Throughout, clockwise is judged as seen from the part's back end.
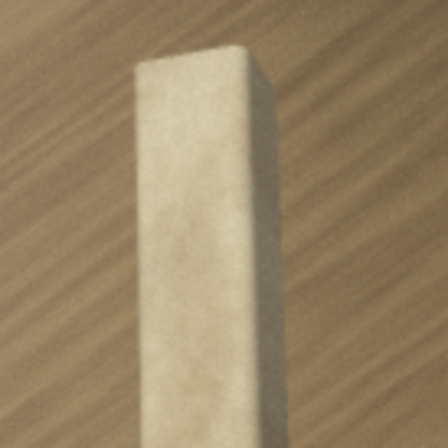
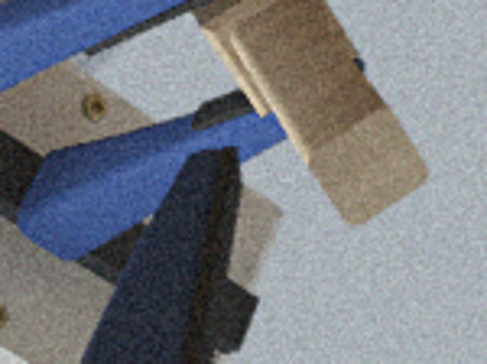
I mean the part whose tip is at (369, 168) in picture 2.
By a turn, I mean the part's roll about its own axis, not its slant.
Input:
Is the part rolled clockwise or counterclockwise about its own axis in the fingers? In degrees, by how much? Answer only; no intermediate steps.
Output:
counterclockwise, 18 deg

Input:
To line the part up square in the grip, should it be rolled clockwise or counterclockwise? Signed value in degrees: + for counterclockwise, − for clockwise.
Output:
-18
